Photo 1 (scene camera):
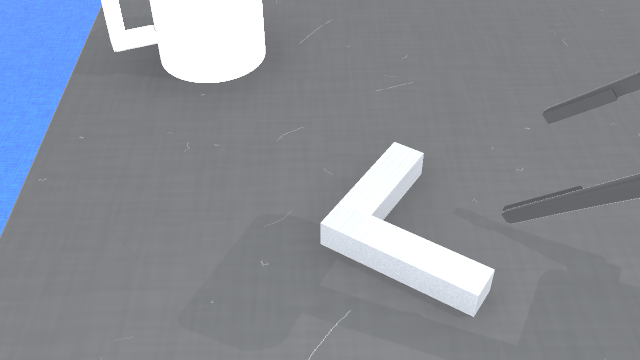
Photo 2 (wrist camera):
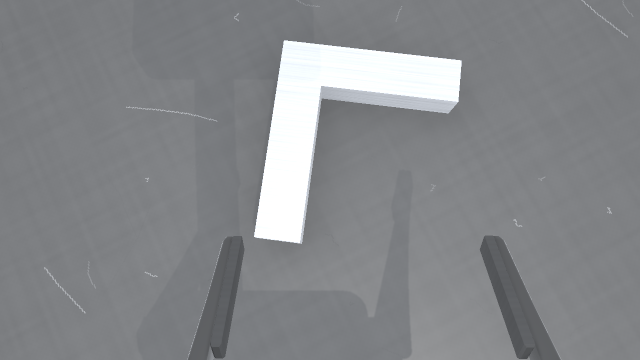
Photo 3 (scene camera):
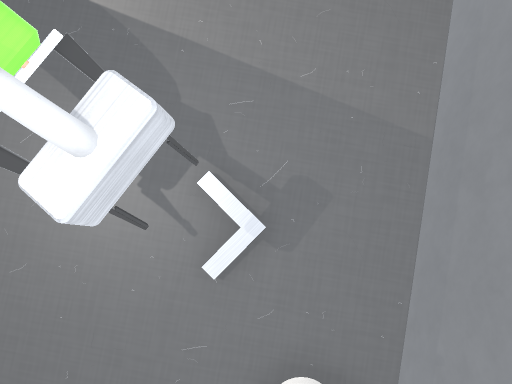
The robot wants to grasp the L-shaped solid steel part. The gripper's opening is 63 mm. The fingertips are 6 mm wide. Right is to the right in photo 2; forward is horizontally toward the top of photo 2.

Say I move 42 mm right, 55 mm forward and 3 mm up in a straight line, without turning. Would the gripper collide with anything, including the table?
No
